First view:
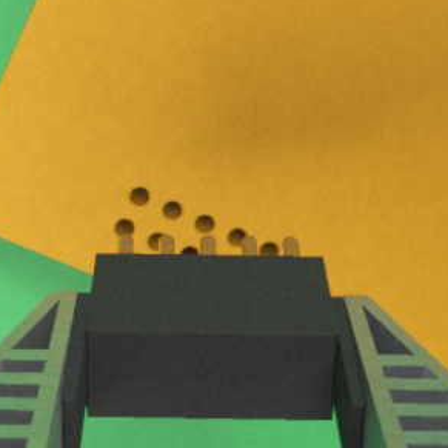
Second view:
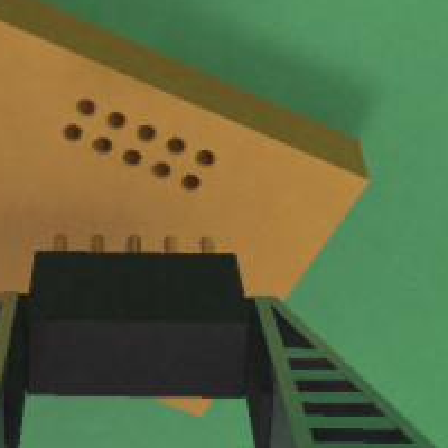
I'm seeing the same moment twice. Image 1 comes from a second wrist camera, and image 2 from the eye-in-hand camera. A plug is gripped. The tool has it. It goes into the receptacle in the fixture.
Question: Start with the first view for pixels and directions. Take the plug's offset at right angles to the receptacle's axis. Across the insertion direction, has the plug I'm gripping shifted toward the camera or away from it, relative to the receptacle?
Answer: It has shifted toward the camera.
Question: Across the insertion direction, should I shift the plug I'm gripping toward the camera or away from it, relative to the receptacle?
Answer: I should shift it away from the camera.
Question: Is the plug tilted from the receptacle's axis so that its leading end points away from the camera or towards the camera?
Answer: Towards
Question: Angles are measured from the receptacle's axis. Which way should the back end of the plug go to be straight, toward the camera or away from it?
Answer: Toward the camera, by 8°.
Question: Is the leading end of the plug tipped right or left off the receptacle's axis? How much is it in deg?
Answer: Right, 5°
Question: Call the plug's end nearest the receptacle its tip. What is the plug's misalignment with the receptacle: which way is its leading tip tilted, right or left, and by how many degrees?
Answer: Right, 5 degrees
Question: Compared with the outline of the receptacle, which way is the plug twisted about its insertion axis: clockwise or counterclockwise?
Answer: It's twisted counterclockwise.
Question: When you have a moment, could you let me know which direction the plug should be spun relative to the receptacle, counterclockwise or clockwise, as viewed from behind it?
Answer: Clockwise
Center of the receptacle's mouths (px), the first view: (197, 240)
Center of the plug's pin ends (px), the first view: (207, 260)
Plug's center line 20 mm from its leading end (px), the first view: (210, 359)
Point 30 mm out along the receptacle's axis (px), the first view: (215, 339)
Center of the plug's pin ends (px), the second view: (133, 257)
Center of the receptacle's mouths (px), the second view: (139, 145)
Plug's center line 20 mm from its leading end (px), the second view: (136, 344)
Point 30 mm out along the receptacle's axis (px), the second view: (129, 275)
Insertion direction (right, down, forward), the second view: [0.07, -0.45, 0.89]
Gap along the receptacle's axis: 19.8 mm
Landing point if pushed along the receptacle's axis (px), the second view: (139, 174)
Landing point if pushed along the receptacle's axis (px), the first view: (196, 204)
